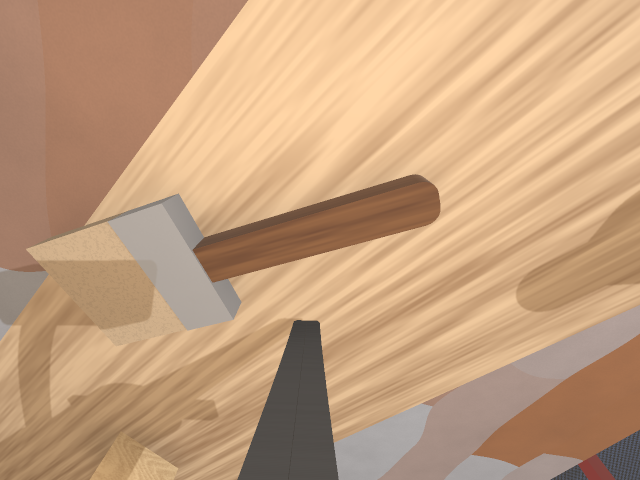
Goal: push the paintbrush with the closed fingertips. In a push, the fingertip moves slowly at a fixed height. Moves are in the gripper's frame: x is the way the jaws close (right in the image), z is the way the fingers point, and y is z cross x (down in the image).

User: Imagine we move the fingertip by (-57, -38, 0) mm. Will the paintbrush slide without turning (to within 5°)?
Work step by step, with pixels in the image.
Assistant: The push goes from (307, 322) to (178, 256).
In the image, it goes mostly left.
The center of mass is at (196, 263).
The push's line passes through the center of mass.
Pushing left, through the center of mass, slides it with almost no turn.
Answer: Yes

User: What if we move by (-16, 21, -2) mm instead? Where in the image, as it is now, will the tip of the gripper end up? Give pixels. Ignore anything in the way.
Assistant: (278, 353)

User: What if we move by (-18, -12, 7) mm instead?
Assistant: (273, 295)

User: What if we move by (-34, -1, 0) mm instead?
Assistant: (240, 319)

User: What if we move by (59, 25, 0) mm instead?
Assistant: (416, 360)
